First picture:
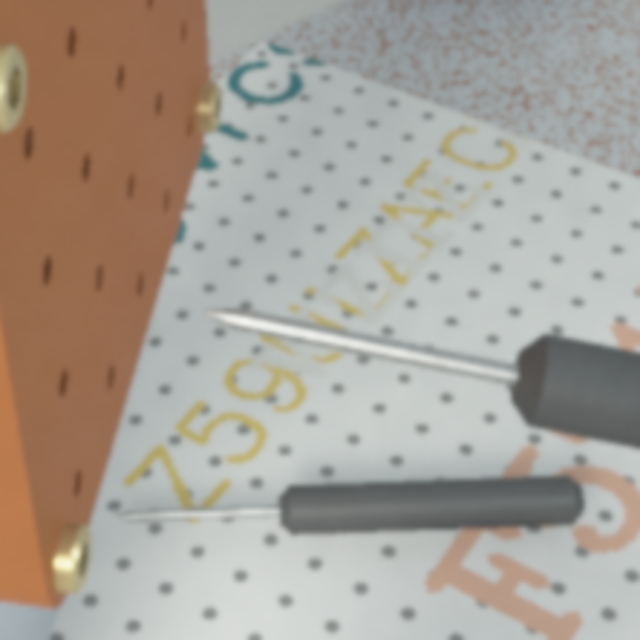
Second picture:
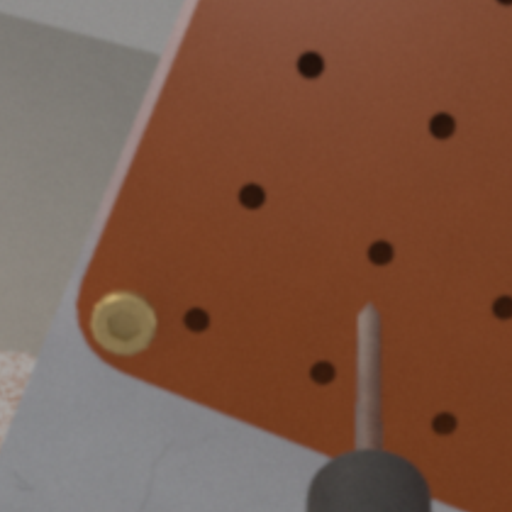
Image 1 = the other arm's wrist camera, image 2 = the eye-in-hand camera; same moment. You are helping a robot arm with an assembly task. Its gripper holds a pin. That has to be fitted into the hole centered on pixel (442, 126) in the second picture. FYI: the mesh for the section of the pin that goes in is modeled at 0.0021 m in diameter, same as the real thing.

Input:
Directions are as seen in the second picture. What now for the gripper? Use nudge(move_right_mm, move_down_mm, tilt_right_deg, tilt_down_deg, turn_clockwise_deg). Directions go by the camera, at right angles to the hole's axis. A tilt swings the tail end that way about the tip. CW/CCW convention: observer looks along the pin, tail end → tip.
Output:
nudge(7.6, -14.6, 3, -9, 0)
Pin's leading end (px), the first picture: (205, 312)
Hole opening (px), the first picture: (86, 167)
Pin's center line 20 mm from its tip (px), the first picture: (409, 353)
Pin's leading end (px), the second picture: (369, 304)
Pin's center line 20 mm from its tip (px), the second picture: (369, 415)
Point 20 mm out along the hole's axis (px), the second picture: (466, 170)
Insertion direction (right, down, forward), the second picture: [-0.05, -0.35, 0.94]
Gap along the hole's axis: 10.4 mm
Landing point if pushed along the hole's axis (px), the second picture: (364, 272)
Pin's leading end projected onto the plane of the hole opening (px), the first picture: (99, 301)

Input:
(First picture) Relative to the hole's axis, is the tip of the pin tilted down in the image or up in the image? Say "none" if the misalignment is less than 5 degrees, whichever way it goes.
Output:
Up

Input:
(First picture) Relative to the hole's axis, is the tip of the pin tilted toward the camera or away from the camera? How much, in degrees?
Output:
7.0 degrees toward

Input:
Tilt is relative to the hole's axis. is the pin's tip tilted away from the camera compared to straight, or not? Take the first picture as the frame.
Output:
no
